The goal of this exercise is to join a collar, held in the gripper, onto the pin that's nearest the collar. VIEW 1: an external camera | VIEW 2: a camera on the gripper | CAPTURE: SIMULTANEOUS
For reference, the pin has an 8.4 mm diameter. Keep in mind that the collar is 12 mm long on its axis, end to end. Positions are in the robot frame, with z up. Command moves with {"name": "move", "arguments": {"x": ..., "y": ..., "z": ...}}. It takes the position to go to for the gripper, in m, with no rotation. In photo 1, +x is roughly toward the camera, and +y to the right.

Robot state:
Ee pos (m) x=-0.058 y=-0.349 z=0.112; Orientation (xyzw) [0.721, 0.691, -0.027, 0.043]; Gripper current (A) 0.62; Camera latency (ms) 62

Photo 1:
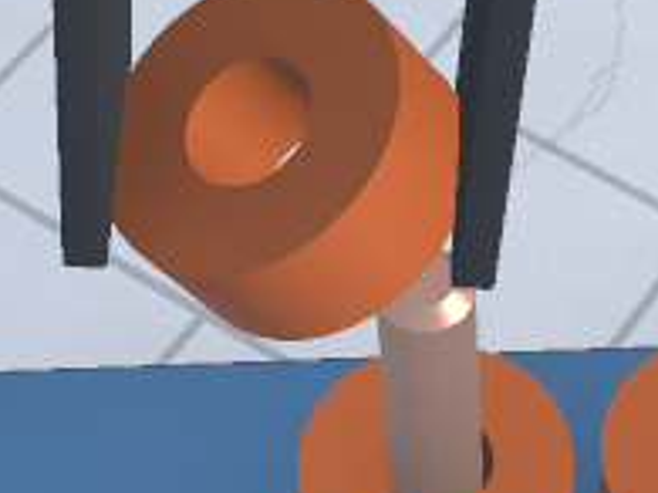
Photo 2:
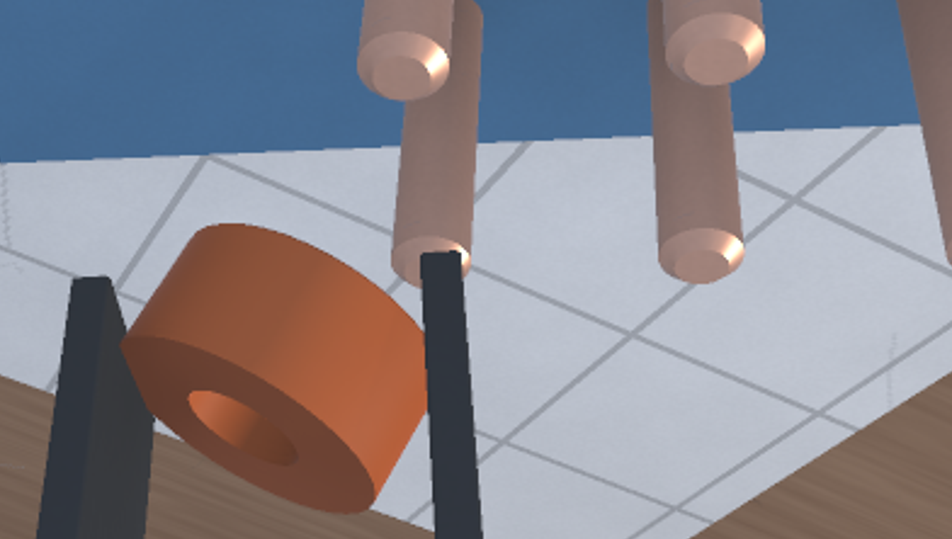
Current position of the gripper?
x=-0.058 y=-0.349 z=0.112
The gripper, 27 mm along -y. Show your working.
Now at x=-0.058 y=-0.349 z=0.112
Move by x=0.000 y=-0.027 z=0.000
x: -0.058 + 0.000 = -0.058
y: -0.349 - 0.027 = -0.376
z: 0.112 + 0.000 = 0.112
Answer: {"name": "move", "arguments": {"x": -0.058, "y": -0.376, "z": 0.112}}
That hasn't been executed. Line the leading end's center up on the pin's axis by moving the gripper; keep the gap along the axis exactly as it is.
{"name": "move", "arguments": {"x": -0.064, "y": -0.342, "z": 0.112}}
